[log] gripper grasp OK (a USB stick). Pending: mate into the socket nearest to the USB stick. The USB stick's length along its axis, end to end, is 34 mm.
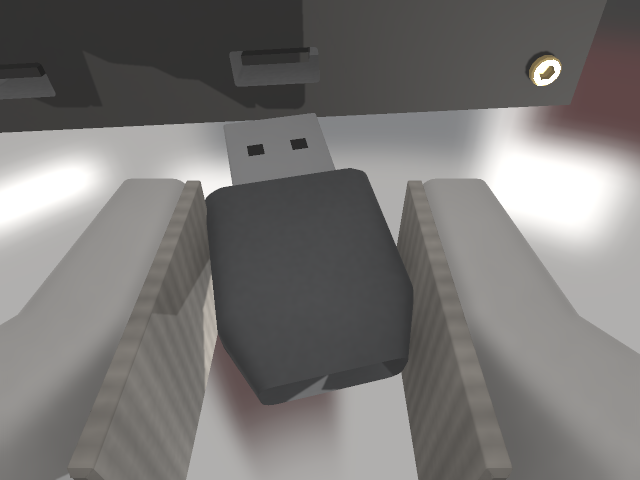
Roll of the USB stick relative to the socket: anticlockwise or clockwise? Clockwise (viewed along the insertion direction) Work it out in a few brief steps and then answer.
Across its tip, its midline runs from [225, 137] to [315, 125]
Matched to the socket, that would run from [226, 139] to [315, 123]
So it's rolled about 3° clockwise
So: Clockwise
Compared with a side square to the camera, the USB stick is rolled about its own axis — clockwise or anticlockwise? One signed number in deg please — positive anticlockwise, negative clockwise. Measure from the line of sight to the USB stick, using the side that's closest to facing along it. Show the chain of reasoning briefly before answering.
Across its tip, its midline runs from [225, 137] to [315, 125]
Square to the camera, that would run from [226, 141] to [314, 120]
So it's rolled about 7° clockwise
So: -7
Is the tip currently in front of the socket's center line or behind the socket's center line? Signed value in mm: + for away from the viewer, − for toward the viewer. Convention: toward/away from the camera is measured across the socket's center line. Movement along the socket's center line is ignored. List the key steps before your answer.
Tip at [271, 131], socket at [275, 67]
Gap along the axis ≈ 9.8 mm
Pushed straight in, it lands at [277, 100]
Its miss has a component of 31.0 px away from the viewer
Scale that way ≈ 6.67 px/mm
Offset = 31.0 / 6.67 = 4.6 mm
So: 4.6
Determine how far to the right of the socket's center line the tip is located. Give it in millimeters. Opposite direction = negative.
1.3
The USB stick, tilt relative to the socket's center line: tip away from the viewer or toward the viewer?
Toward
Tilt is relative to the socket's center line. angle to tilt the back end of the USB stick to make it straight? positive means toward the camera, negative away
+9°
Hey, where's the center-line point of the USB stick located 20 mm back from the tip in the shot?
[302, 253]
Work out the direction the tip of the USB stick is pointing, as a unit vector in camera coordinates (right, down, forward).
[-0.23, -0.79, 0.56]
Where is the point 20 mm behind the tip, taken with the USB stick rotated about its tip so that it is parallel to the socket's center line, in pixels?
[251, 228]
